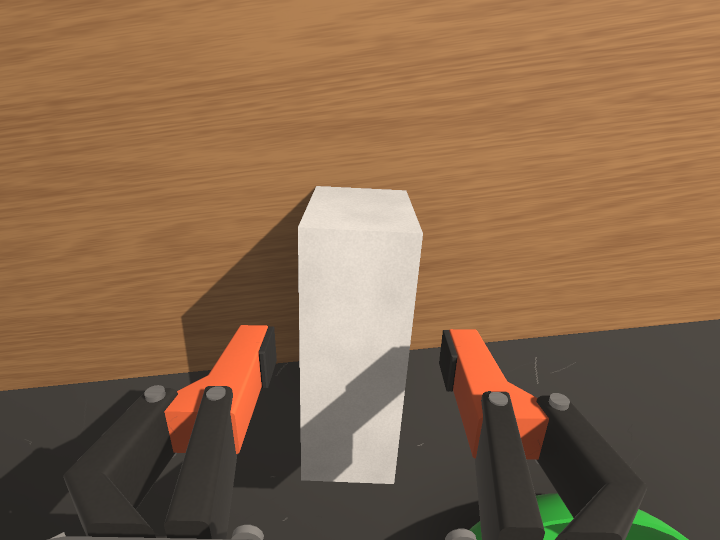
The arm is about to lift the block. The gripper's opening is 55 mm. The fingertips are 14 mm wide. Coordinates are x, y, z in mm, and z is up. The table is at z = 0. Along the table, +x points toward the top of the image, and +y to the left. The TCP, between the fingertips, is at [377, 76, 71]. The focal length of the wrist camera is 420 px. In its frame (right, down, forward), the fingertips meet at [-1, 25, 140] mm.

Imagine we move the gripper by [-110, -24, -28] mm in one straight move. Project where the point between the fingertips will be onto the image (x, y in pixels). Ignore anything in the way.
[408, 496]

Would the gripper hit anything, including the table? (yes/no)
yes

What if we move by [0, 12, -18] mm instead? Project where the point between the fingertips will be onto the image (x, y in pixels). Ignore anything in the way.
[327, 316]

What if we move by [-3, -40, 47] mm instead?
[525, 473]

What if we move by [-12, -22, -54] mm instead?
[407, 300]
